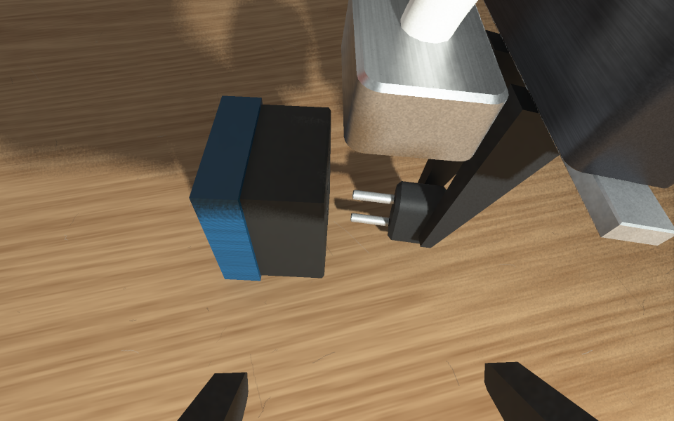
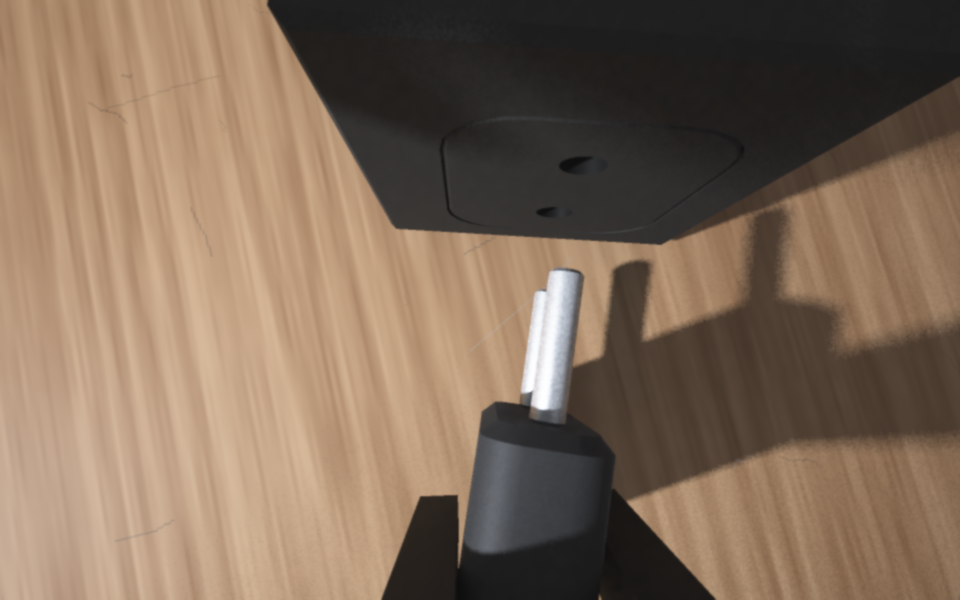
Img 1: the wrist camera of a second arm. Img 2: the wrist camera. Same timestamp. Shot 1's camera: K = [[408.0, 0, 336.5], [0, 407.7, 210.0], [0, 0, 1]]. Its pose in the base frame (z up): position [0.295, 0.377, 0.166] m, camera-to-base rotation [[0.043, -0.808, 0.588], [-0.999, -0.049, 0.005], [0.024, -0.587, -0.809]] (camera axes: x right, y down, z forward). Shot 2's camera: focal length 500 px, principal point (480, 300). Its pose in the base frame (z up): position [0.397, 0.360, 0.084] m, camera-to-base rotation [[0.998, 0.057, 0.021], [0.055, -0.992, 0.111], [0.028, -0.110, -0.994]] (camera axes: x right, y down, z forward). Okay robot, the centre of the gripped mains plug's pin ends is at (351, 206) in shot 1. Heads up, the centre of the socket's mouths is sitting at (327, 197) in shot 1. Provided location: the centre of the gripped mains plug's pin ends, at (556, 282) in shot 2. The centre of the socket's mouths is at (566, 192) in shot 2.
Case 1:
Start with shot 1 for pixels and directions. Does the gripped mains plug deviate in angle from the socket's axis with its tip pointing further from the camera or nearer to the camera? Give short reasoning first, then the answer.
If it were straight, the gripped mains plug would be seen about 92° from end-on
It's seen about 88° from end-on
Its back end leans 92 - 88 = 4° nearer to the camera, so its tip points further from the camera
Answer: further
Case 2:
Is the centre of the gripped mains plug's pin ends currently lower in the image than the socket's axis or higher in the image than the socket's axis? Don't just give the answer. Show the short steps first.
Tip at (351, 206), socket at (327, 197)
Gap along the axis ≈ 11.3 mm
Pushed straight in, it lands at (327, 205)
Its miss has a component of 7.6 px toward the bottom of the picture
Scale that way ≈ 2.16 px/mm
Offset = 7.6 / 2.16 = 3.5 mm
Answer: lower
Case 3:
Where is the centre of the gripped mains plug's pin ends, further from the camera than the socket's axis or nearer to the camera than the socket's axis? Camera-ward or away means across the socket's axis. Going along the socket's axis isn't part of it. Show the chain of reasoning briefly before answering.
Shot 1: tip at (351, 206), socket at (327, 197)
Shot 2: tip at (556, 282), socket at (566, 192)
Let g be the gap along the axis, d the offset away from shot 1's camera, and s the offset downward in shot 1
s ≈ 3.5 mm
In shot 1 it looks 11.4 mm out along the axis: 1.0 g + 0.03 d = 11.4
In shot 2 it looks -0.9 mm across the axis (right is positive): 0.45 d - 0.89 s = -0.9
Solving: g = 11.3 mm, d = 4.9 mm
Answer: further
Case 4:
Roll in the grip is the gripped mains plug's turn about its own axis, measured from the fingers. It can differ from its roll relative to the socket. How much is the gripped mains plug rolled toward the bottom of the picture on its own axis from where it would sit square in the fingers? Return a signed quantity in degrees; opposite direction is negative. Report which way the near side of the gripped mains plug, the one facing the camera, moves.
2
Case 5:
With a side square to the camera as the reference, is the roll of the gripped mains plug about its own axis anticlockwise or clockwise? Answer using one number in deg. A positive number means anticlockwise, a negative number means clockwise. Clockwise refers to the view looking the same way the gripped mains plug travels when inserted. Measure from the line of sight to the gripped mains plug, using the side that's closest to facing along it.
-34
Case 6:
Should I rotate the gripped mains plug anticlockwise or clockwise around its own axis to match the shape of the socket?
clockwise
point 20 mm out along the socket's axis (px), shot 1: (371, 199)
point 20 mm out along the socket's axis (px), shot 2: (561, 341)
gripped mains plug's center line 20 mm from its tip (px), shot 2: (537, 422)
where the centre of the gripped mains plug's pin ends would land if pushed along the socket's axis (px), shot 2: (559, 206)
